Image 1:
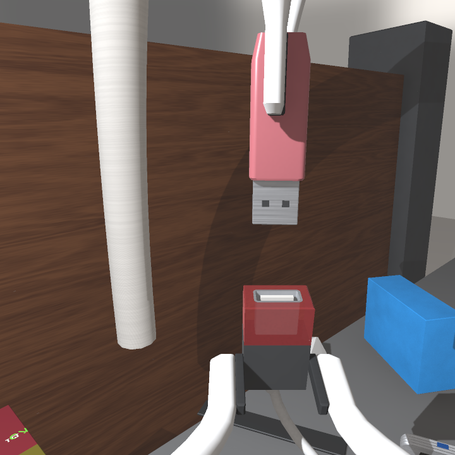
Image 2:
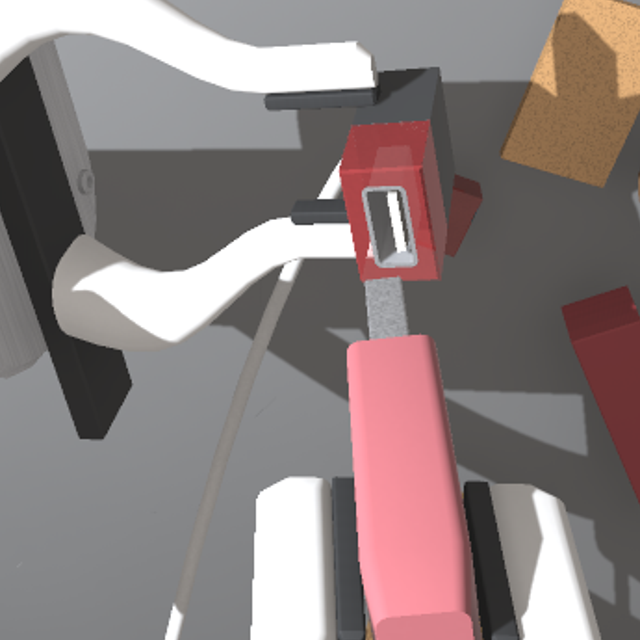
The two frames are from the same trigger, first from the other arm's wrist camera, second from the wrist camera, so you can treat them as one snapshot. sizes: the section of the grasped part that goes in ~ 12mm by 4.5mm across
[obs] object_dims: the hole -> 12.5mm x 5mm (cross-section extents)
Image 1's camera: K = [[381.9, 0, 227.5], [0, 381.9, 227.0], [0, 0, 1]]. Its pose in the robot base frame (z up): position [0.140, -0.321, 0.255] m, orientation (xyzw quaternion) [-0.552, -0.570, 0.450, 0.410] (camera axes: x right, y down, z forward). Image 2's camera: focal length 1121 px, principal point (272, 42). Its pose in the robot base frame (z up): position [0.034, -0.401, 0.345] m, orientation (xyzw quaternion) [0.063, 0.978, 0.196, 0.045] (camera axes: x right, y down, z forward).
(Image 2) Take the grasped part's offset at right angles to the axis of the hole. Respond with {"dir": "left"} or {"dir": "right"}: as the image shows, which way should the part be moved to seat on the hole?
{"dir": "left"}
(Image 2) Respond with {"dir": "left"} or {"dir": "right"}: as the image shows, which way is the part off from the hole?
{"dir": "right"}
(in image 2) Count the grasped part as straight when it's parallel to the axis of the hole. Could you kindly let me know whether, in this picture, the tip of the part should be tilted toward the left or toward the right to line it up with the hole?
The tip should be tilted toward the right.
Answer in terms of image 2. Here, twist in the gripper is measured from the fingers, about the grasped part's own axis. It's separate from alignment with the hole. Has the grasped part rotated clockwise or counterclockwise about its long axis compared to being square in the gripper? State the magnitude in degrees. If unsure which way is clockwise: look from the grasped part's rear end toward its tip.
counterclockwise, 10°
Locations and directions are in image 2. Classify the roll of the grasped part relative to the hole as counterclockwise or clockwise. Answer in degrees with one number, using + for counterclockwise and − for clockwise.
-2
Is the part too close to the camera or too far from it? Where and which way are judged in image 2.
Too close
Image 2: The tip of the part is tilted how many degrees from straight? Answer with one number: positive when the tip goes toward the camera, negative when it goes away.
-3°
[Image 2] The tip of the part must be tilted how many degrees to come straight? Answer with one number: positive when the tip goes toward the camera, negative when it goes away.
+3°
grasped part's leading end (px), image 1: (274, 223)
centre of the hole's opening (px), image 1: (277, 295)
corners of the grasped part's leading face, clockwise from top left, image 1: (252, 221), (295, 221), (297, 225), (252, 224)
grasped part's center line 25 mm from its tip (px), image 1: (277, 128)
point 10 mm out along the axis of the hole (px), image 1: (279, 265)
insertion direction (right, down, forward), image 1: [0.00, 0.91, 0.41]
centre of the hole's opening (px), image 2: (390, 227)
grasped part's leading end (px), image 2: (388, 316)
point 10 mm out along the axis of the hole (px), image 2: (381, 270)
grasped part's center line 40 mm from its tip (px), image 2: (420, 593)
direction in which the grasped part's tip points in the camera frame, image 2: [0.02, -0.42, 0.91]
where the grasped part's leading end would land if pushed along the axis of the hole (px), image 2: (406, 216)
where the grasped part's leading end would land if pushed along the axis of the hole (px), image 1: (270, 290)
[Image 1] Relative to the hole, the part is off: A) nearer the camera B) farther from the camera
B
